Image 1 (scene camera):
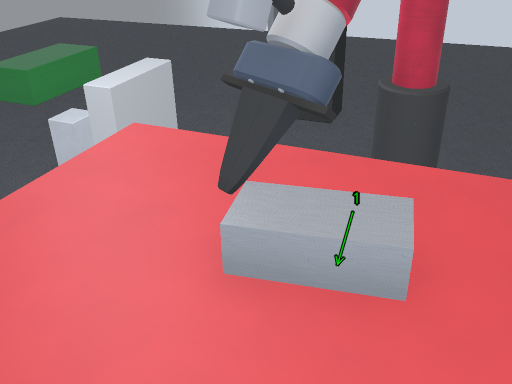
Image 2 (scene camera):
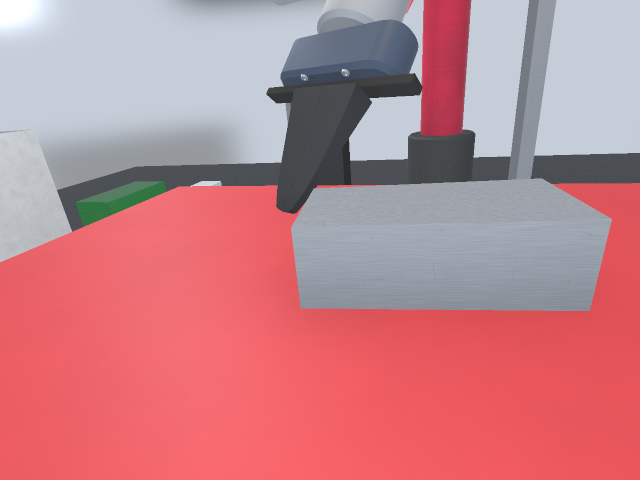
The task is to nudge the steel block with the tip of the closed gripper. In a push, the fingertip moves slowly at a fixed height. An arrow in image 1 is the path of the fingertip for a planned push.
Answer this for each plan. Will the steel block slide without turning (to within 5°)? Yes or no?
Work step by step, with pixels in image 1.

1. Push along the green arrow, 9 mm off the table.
Center of mass: (318, 235)
Path: (352, 211) to (337, 264)
Looking along the push, its line passes 16 mm left of the center of mass.
Pushing on the left turns it clockwise.
Answer: No
